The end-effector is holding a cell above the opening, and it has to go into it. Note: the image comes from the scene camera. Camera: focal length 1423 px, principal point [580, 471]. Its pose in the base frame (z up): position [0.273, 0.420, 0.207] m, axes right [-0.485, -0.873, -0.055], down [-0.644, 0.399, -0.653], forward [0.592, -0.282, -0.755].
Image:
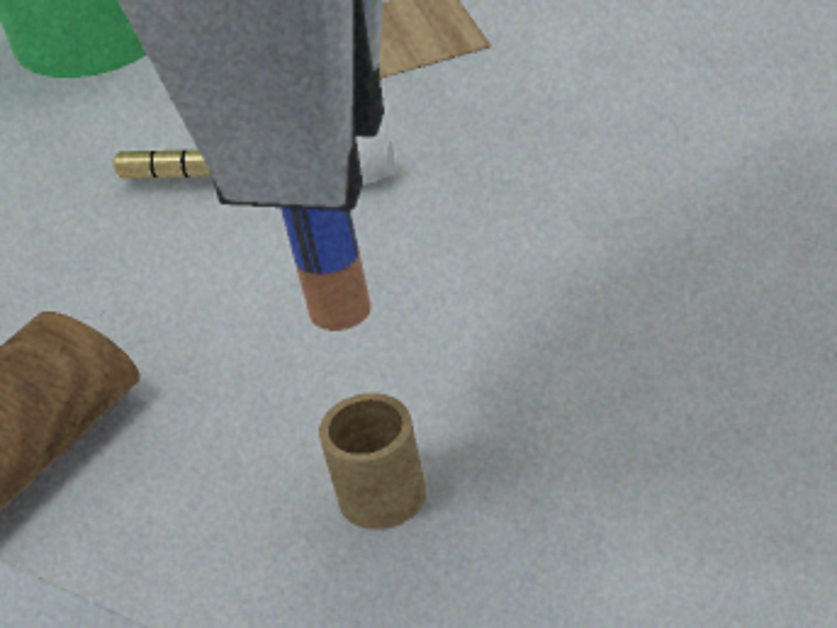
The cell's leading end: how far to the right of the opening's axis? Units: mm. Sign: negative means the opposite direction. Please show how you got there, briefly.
Bottom at [340, 311], opening at [365, 426]
Gap along the axis ≈ 27.4 mm
Pushed straight in, it lands at [367, 422]
Its miss has a component of 3.6 px to the right
Scale that way ≈ 5.55 px/mm
Offset = 3.6 / 5.55 = 0.6 mm
=> 0.6
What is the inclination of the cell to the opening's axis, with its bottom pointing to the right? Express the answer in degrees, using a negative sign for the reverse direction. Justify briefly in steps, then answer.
Bottom at [340, 311]
20 mm back along its center line: [317, 216]
If it were straight, that would be at [317, 217]
The difference has a component of 0.4 px to the right
At about 6.43 px/mm, that's 0.4 / 6.43 = 0.1 mm
Its rear end leans asin(0.1 / 20) = 0° that way
=> 0
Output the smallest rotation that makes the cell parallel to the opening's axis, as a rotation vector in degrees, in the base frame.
[0, 0, 0]
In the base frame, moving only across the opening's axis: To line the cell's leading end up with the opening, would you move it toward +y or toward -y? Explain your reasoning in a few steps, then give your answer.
Move to the right ≈ -0.6 mm, along [-0.23, -0.97, 0.00]
Move away from the viewer ≈ -0.9 mm, along [0.97, -0.23, 0.00]
y: -0.6 × -0.97 + -0.9 × -0.23 = 0.8 mm
=> +y
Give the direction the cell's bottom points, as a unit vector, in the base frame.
[-0.01, 0.01, -1.00]
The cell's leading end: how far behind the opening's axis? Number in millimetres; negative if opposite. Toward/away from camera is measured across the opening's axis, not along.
0.9
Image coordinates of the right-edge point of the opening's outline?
[401, 417]
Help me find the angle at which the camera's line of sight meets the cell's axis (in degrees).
49
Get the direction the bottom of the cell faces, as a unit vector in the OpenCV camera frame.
[0.05, 0.66, 0.75]
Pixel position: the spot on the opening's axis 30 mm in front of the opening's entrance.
[334, 304]
